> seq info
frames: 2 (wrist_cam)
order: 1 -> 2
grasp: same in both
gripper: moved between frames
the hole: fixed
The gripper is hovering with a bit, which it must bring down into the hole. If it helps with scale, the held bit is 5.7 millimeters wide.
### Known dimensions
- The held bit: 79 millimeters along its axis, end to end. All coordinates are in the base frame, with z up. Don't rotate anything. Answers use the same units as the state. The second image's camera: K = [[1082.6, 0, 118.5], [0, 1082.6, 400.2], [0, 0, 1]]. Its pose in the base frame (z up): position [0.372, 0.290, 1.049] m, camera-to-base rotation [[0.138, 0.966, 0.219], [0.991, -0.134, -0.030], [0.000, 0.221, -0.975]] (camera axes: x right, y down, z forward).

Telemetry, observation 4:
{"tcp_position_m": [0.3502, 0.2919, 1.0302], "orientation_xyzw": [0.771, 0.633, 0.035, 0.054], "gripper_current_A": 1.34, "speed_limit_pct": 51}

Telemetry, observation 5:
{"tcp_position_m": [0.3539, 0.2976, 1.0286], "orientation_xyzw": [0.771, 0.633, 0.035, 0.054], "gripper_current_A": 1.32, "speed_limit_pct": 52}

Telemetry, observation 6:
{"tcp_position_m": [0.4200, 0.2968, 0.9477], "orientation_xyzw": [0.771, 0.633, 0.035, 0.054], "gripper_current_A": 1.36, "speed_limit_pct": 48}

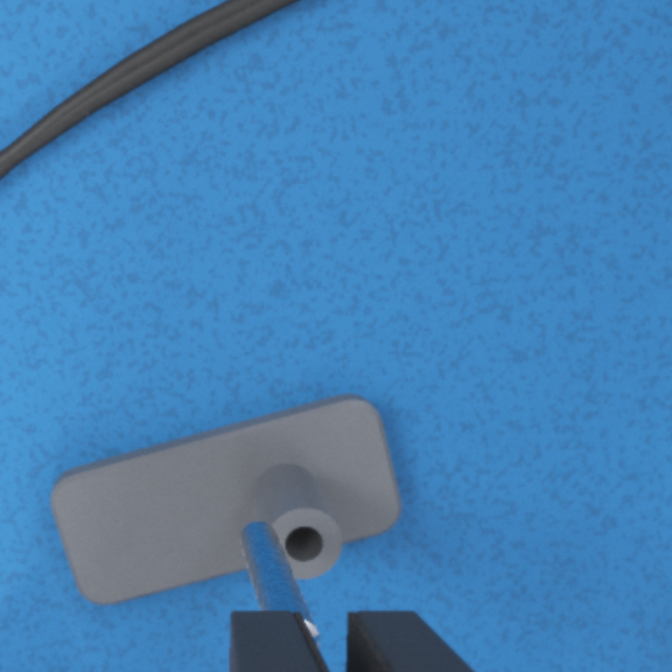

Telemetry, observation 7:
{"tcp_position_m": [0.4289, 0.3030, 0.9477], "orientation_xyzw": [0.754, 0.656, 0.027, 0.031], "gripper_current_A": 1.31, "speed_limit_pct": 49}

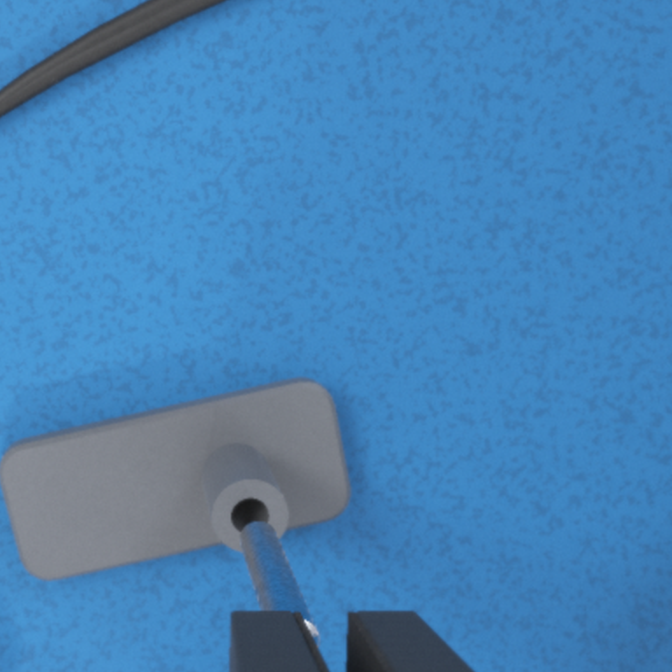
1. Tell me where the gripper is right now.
[0.4289, 0.3030, 0.9477]
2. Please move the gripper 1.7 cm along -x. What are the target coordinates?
[0.4119, 0.3030, 0.9477]
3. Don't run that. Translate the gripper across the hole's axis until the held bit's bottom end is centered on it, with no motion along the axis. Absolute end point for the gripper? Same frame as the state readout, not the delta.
[0.4288, 0.3030, 0.9477]
